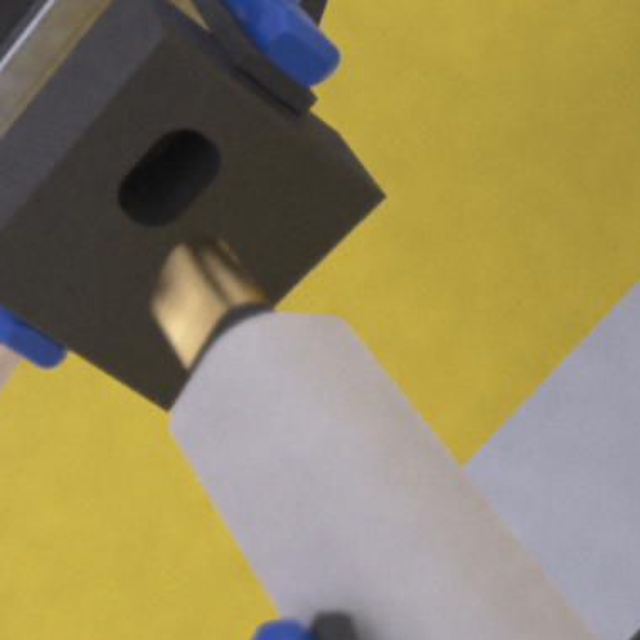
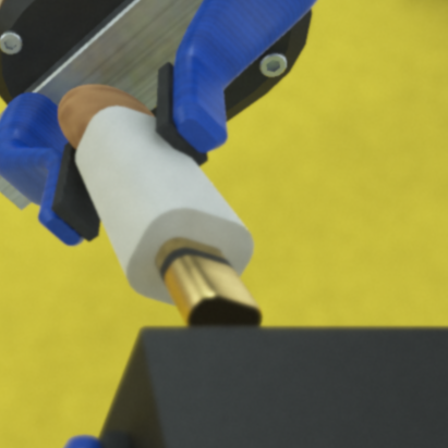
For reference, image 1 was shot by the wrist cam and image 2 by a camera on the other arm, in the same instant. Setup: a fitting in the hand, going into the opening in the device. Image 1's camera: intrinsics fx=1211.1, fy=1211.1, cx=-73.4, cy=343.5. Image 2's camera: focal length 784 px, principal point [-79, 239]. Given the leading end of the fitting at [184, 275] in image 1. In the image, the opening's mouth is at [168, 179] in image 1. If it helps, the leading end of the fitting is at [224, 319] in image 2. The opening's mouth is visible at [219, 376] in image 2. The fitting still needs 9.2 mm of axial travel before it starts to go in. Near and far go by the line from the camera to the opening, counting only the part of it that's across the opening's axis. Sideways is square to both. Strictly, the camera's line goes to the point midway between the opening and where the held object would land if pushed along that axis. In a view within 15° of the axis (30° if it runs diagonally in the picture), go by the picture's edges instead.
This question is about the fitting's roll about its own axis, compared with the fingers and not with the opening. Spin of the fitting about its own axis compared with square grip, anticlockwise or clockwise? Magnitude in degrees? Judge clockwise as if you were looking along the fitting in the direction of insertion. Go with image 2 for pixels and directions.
21 deg clockwise
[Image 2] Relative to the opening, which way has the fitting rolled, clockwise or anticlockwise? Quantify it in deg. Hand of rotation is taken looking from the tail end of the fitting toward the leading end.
19 deg anticlockwise
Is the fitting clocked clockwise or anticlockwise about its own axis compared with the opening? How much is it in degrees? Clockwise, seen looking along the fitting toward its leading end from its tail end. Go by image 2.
19 deg anticlockwise
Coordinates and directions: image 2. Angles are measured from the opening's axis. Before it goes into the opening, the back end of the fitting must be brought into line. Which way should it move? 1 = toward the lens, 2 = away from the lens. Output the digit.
1
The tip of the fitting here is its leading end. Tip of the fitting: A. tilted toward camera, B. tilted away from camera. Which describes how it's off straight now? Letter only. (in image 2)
A
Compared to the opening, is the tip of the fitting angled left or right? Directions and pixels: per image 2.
Right.
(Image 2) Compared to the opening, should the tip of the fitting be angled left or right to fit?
Left.
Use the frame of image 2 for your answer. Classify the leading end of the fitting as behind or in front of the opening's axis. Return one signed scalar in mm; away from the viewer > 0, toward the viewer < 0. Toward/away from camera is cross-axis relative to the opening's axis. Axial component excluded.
+4.4
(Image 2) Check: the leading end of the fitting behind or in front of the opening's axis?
Behind
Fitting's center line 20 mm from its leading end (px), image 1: [301, 443]
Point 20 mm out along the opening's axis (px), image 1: [214, 288]
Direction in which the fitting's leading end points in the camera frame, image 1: [-0.30, -0.68, 0.67]
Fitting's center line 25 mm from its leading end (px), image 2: [164, 218]
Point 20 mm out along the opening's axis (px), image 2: [178, 229]
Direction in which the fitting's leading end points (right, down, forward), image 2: [0.00, 0.48, -0.88]
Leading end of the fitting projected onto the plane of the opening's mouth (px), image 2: [246, 392]
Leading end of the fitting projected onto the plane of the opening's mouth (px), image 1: [166, 226]
